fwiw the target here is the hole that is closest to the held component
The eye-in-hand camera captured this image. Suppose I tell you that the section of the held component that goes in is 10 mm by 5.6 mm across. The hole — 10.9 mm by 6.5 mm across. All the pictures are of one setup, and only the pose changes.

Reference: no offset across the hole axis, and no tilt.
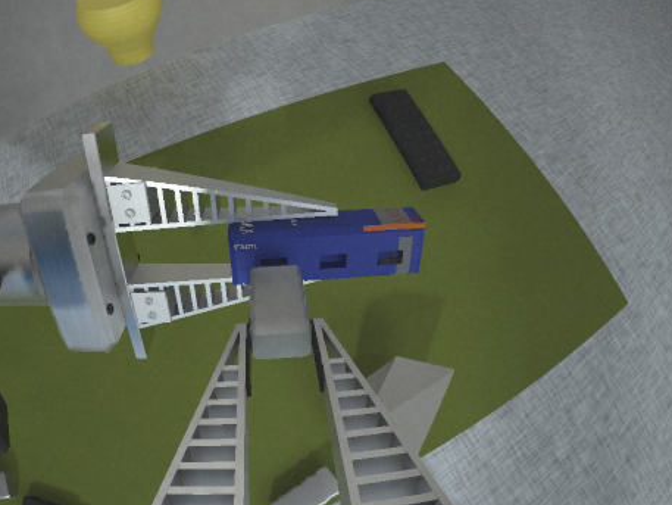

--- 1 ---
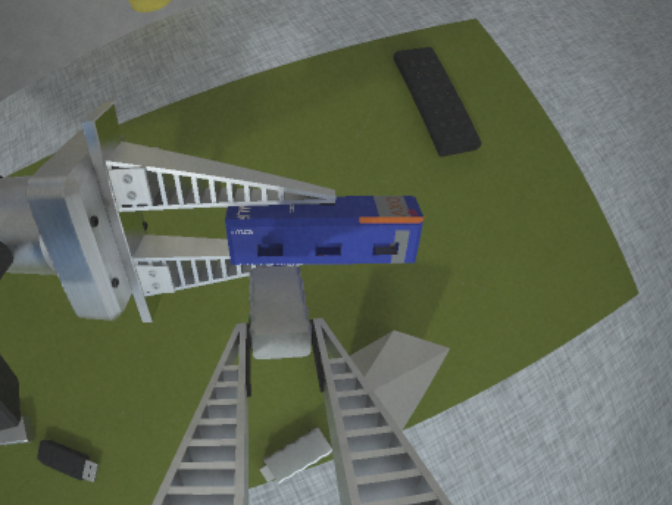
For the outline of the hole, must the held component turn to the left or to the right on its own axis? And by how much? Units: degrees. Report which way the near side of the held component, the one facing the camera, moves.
0 degrees
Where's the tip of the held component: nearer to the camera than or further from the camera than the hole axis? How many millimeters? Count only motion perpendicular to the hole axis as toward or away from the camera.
further, 1.0 mm
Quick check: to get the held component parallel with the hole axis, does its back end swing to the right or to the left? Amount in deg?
left, 4 degrees
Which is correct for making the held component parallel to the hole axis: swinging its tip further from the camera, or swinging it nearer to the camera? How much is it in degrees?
nearer, 10 degrees
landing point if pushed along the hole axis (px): [275, 252]

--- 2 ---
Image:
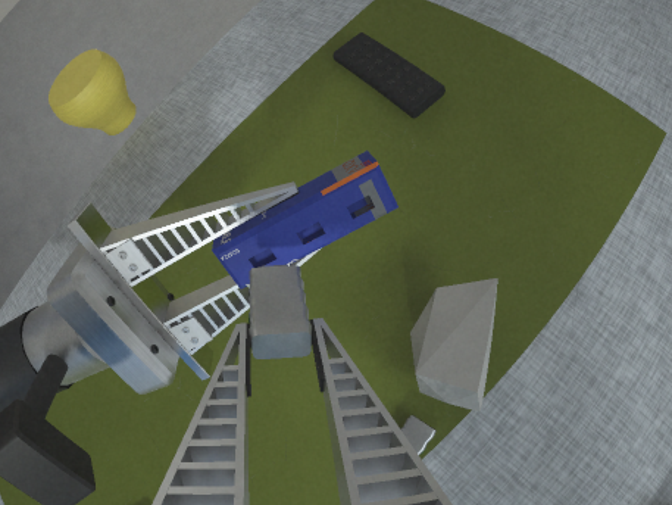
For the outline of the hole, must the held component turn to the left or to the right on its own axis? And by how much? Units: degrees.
left, 27 degrees
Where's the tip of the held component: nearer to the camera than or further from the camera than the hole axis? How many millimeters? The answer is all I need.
nearer, 5.3 mm
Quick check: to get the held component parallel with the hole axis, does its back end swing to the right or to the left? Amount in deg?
0 degrees
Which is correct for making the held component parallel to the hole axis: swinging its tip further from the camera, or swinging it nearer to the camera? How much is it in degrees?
0 degrees
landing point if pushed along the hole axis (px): [272, 247]

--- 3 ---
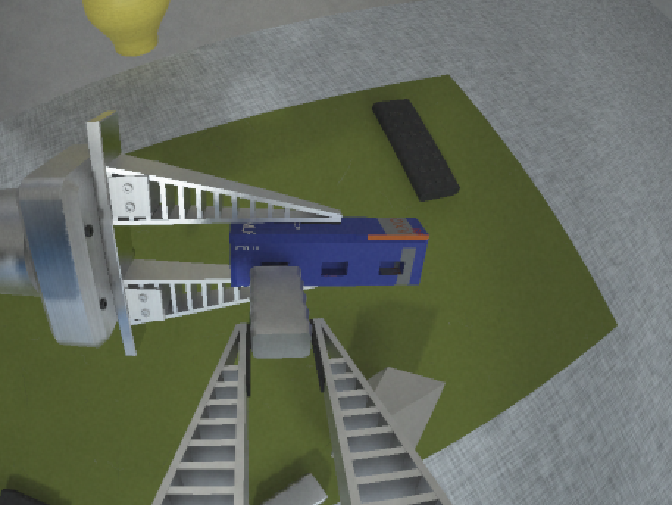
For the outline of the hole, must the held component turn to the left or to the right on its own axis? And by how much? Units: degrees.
right, 1 degree
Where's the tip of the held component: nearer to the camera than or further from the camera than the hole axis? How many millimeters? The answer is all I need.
further, 0.4 mm
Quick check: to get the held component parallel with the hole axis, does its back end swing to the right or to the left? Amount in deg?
0 degrees
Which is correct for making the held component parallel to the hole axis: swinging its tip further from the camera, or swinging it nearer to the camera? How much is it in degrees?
0 degrees
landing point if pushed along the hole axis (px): [274, 270]

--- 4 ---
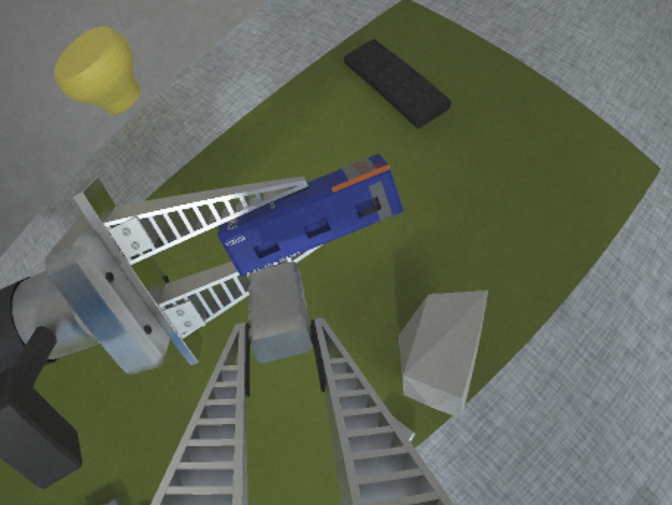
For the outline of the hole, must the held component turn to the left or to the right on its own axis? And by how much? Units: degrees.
left, 7 degrees
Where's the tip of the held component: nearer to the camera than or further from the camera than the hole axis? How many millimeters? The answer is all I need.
nearer, 2.8 mm
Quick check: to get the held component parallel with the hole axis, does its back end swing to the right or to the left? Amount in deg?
0 degrees
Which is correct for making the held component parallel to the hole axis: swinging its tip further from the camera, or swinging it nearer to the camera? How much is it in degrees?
nearer, 1 degree
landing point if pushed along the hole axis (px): [272, 242]
